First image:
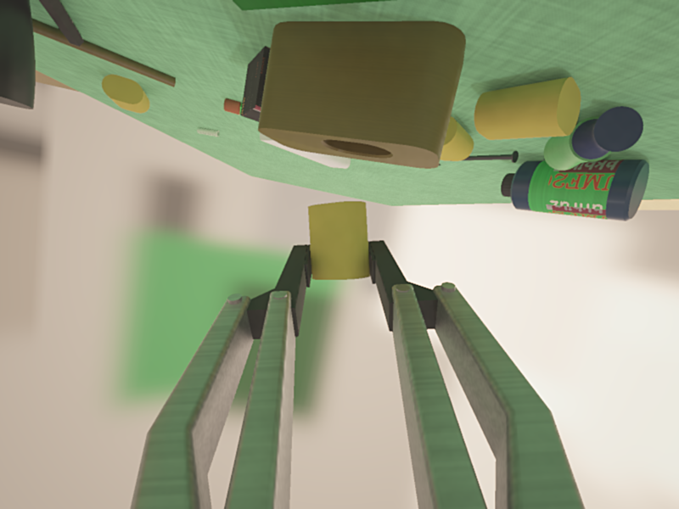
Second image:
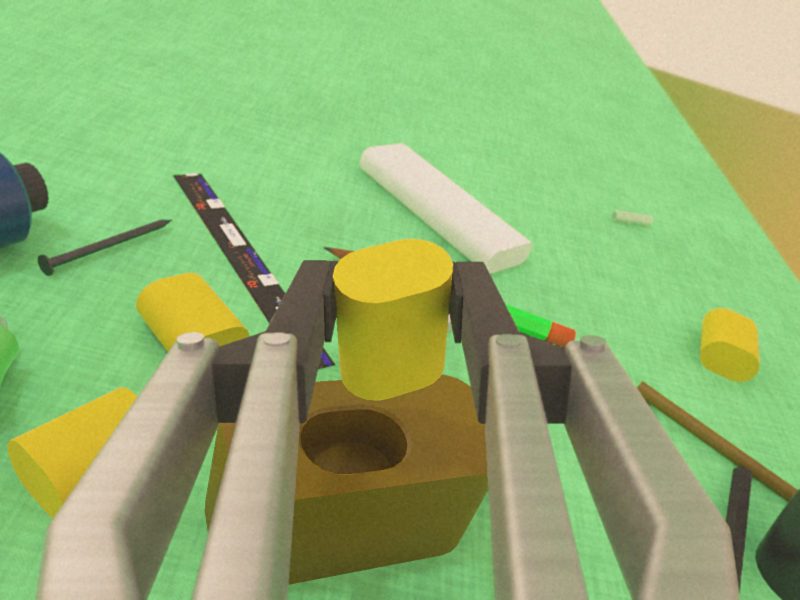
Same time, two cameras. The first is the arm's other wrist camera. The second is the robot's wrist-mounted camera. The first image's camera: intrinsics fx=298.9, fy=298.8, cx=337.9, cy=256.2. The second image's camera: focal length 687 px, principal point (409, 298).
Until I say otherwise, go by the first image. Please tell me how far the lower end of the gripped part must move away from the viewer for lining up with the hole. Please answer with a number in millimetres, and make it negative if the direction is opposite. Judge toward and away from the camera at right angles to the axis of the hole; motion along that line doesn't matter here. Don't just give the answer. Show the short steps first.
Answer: The first image: leading end at (336, 205), hole at (356, 149)
The second image: leading end at (392, 366), hole at (355, 437)
Let g be the gap along the axis, d the offset away from the first image's camera, and s the offset to the right in the first image
s ≈ -3.9 mm
In the first image it looks 26.3 mm out along the axis: 0.98 g + 0.2 d = 26.3
In the second image it looks 20.7 mm out along the axis: 0.67 g + 0.72 d - 0.16 s = 20.7
Solving: g = 26.1 mm, d = 3.6 mm
So: -3.6
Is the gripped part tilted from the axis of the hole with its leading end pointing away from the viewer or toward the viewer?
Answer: Away
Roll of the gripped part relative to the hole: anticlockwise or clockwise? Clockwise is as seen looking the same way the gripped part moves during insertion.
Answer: Anticlockwise
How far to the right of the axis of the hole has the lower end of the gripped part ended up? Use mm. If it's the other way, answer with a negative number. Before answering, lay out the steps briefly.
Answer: Leading end at (336, 205), hole at (356, 149)
Gap along the axis ≈ 26.2 mm
Pushed straight in, it lands at (347, 149)
Its miss has a component of 8.5 px to the left
Scale that way ≈ 2.18 px/mm
Offset = 8.5 / 2.18 = 3.9 mm
So: -3.9
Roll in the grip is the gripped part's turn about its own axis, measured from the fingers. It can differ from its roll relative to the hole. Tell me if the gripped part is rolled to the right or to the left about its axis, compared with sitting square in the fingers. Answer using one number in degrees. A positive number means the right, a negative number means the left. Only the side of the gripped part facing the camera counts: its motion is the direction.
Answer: -22
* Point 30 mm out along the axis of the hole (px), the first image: (343, 214)
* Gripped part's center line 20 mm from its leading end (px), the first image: (338, 247)
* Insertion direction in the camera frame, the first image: [0.20, -0.97, -0.14]
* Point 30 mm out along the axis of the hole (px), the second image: (382, 362)
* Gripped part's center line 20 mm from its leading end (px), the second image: (393, 313)
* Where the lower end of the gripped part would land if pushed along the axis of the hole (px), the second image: (369, 431)
